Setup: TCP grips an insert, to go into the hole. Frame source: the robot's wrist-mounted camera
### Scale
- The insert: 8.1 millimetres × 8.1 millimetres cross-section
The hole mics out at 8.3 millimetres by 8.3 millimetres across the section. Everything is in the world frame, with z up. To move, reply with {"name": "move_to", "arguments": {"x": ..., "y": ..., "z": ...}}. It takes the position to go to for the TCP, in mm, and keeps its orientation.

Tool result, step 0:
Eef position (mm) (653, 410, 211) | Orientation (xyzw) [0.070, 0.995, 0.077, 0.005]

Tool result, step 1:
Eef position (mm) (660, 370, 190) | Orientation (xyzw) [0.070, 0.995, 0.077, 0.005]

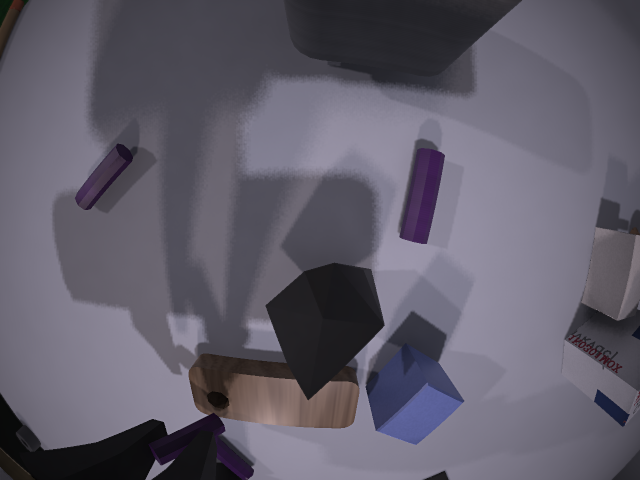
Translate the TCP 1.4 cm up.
{"name": "move_to", "arguments": {"x": 660, "y": 370, "z": 204}}

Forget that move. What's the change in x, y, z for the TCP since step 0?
(7, -40, -21)

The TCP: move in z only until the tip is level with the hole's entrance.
{"name": "move_to", "arguments": {"x": 660, "y": 370, "z": 185}}
